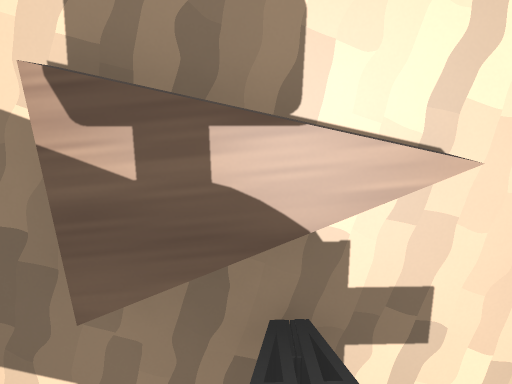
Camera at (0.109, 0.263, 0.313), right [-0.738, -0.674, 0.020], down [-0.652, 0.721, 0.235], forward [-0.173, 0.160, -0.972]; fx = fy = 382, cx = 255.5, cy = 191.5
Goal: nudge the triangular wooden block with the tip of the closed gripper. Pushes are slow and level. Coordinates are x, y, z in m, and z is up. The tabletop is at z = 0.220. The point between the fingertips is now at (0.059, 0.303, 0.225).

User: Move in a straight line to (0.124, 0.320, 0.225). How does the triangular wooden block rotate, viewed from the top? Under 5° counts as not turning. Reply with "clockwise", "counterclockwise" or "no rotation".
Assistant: clockwise

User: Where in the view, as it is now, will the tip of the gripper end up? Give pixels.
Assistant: (41, 236)

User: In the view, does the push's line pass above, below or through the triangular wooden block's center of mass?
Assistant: Below it
